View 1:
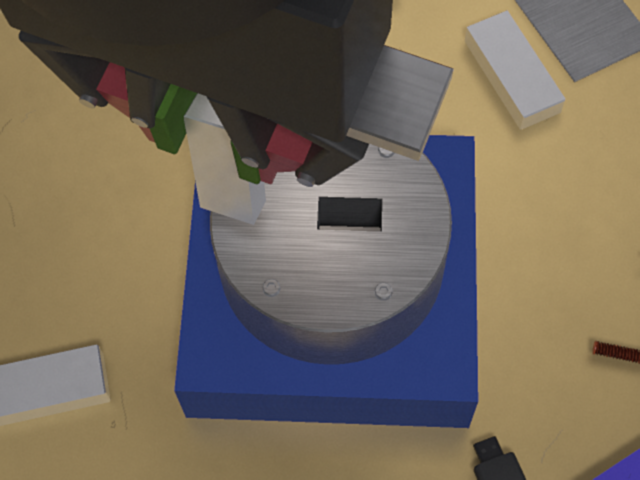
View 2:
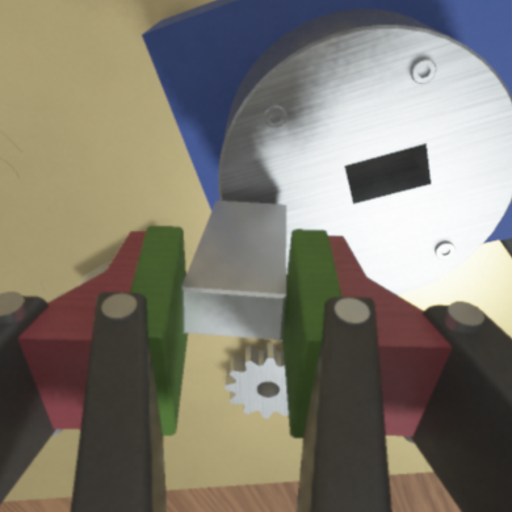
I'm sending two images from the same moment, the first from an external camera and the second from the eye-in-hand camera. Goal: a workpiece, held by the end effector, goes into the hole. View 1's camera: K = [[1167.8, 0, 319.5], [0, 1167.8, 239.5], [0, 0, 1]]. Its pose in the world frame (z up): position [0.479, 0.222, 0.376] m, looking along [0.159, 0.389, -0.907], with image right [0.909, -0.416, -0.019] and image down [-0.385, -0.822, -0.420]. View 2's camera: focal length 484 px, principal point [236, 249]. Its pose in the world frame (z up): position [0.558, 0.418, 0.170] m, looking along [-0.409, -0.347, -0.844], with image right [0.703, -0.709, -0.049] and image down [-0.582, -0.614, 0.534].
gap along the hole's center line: 3.8 mm
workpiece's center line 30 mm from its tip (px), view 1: [224, 144]
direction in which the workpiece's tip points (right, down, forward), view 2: [0.09, -0.42, 0.90]
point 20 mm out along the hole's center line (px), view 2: [408, 213]
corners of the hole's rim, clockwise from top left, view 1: [318, 196], [382, 198], [381, 231], [316, 229]
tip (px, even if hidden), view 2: [250, 219]
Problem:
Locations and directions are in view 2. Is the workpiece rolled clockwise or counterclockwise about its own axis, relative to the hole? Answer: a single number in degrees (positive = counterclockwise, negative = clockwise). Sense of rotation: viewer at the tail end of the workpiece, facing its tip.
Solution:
-19
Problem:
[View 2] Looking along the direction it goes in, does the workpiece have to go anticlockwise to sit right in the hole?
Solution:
Yes
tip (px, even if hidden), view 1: [233, 205]
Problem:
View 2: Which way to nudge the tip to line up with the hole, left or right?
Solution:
right
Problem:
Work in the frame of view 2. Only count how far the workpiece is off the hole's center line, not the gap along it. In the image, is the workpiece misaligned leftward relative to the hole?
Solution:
Yes
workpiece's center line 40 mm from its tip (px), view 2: [235, 302]
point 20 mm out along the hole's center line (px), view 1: [350, 183]
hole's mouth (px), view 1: [349, 213]
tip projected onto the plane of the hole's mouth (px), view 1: [234, 210]
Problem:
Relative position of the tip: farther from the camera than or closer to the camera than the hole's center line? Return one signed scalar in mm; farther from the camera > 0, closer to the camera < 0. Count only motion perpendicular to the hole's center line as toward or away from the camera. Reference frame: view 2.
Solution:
+1.7
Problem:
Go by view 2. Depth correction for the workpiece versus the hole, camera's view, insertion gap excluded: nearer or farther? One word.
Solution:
nearer
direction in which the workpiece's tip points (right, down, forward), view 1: [0.02, 0.54, 0.84]
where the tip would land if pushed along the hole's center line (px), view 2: [250, 212]
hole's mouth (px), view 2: [388, 175]
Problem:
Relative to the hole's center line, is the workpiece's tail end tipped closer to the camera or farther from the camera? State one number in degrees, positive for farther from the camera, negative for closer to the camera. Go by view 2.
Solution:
-8
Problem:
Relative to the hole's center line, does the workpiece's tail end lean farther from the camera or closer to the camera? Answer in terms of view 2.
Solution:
closer
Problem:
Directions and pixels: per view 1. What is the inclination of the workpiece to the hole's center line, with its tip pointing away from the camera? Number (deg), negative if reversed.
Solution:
-8
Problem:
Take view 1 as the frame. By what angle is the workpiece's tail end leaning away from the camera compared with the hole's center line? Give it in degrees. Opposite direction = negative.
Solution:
+8
